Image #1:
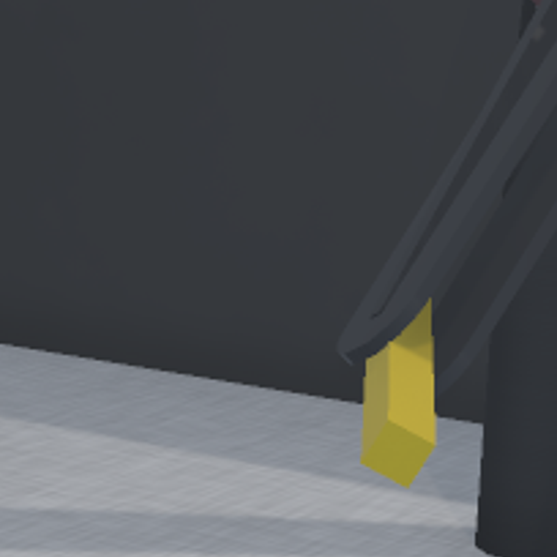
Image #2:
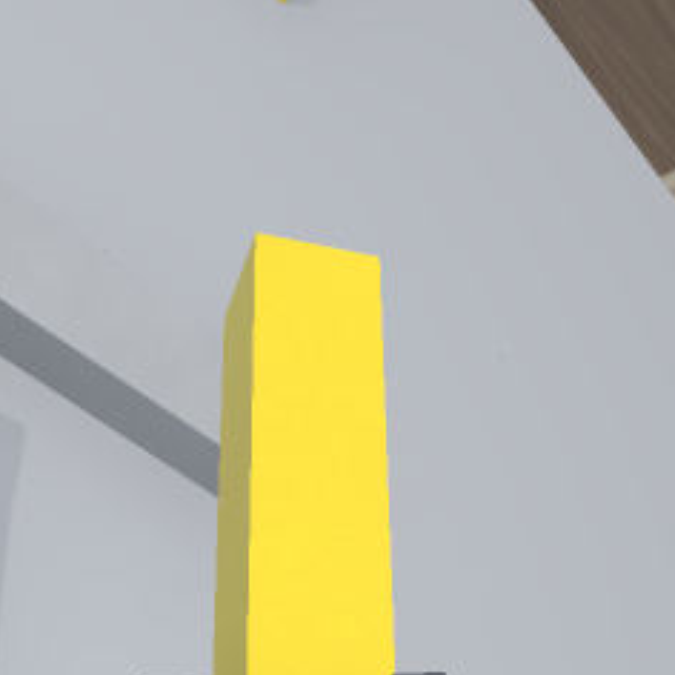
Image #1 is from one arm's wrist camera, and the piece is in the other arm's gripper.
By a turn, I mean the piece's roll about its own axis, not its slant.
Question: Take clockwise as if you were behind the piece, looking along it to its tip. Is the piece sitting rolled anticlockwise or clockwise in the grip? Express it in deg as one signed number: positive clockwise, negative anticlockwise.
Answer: 17
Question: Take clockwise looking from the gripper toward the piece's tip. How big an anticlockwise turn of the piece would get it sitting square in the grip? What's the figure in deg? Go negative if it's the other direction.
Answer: 17
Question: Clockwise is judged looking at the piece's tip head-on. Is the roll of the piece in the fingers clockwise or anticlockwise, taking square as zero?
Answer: anticlockwise
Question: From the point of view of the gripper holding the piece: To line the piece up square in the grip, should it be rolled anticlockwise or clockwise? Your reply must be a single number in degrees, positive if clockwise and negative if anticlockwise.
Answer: -17
